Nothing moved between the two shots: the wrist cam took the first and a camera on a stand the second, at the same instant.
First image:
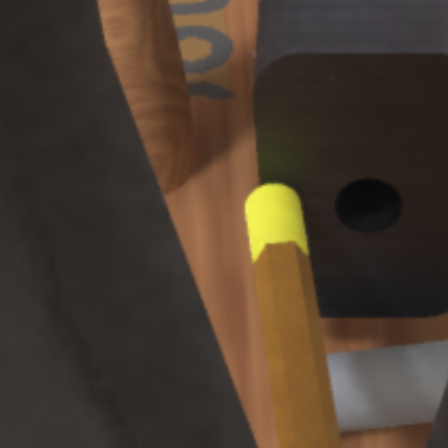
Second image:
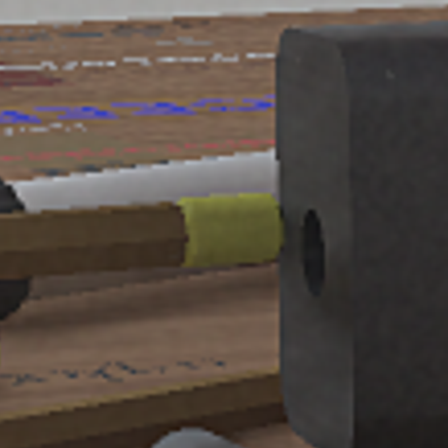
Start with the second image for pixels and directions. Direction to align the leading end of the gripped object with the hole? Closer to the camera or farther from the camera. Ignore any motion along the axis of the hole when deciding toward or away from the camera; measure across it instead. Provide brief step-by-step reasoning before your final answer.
The second image: leading end at (276, 226), hole at (313, 253)
The first image: leading end at (272, 201), hole at (368, 206)
Let g be the gap along the axis, d the offset away from the second image's camera, and s the offset downward in the second image
s ≈ -3.1 mm
In the second image it looks 3.8 mm out along the axis: 0.97 g + 0.26 d = 3.8
In the first image it looks -13.3 mm across the axis (right is positive): -0.99 d + 0.14 s = -13.3
Solving: g = 0.4 mm, d = 13.0 mm
=> Closer

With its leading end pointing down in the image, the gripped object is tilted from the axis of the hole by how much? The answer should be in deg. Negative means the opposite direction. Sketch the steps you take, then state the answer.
Leading end at (276, 226)
20 mm back along its center line: (103, 239)
If it were straight, that would be at (96, 235)
The difference has a component of 3.7 px down in the image
At about 9.32 px/mm, that's 3.7 / 9.32 = 0.4 mm
Its tail end leans asin(0.4 / 20) = 1° that way, so its leading end points up in the image
=> -1

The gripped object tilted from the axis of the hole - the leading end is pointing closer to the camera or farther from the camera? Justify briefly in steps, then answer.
If it were straight, the gripped object would be seen about 76° from end-on
It's seen about 68° from end-on
Its tail end leans 76 - 68 = 8° closer to the camera, so its leading end points farther from the camera
=> Farther

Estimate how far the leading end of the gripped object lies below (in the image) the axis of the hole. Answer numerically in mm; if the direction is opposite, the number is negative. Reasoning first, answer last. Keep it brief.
Leading end at (276, 226), hole at (313, 253)
Gap along the axis ≈ 0.5 mm
Pushed straight in, it lands at (281, 226)
Its miss has a component of 29.1 px up in the image
Scale that way ≈ 9.31 px/mm
Offset = 29.1 / 9.31 = 3.1 mm
=> -3.1
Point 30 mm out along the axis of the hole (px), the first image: (369, 368)
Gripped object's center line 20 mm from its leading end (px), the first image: (288, 306)
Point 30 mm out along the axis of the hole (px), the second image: (33, 268)
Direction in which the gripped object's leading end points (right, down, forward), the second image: [0.92, -0.06, 0.39]
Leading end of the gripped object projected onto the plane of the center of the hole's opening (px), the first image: (272, 199)

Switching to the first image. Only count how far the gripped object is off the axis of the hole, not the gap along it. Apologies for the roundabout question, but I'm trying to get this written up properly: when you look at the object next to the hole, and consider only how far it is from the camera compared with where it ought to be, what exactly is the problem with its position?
It's too close to the camera

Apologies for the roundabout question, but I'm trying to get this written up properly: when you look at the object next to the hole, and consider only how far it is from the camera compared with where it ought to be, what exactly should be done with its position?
Move it farther from the camera
